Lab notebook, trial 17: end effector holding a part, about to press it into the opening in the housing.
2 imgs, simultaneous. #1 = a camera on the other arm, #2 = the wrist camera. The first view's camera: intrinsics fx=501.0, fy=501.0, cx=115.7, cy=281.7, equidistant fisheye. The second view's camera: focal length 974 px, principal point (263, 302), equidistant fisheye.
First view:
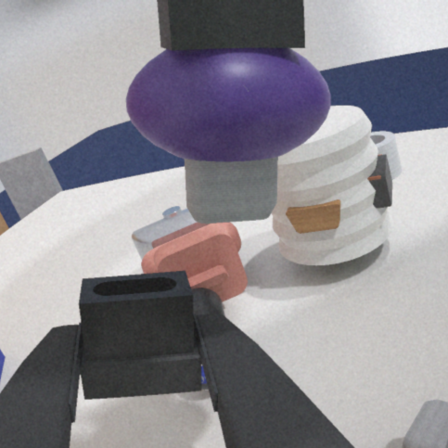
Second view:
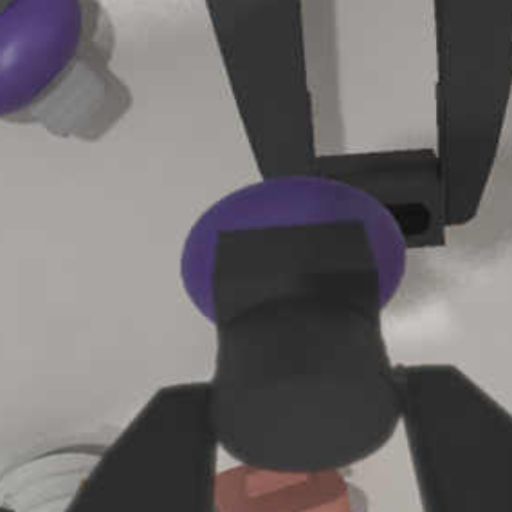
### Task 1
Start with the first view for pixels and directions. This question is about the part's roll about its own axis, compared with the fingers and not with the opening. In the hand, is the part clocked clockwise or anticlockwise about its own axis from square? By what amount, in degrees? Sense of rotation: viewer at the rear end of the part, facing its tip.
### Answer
0 deg
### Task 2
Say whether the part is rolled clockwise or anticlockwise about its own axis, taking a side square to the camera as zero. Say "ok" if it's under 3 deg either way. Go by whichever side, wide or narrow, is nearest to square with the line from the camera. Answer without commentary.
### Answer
anticlockwise
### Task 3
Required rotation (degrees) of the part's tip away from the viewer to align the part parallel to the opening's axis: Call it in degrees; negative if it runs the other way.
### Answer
-3
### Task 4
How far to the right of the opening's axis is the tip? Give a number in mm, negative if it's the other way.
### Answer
20.2
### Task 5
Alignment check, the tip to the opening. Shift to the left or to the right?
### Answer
left
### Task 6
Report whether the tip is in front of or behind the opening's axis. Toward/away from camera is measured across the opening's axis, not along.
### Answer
in front
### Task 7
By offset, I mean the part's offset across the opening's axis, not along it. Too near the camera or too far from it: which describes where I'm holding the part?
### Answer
Too near the camera.
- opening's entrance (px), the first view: (134, 286)
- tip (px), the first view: (232, 216)
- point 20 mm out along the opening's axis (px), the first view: (127, 195)
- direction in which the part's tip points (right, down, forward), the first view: [0.09, 0.88, 0.47]
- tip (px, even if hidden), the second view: (290, 222)
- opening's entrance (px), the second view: (387, 221)
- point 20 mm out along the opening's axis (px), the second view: (399, 258)
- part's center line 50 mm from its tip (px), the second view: (298, 329)
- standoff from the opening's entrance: 16.5 mm
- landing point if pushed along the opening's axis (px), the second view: (288, 193)
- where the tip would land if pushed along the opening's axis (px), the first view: (231, 294)
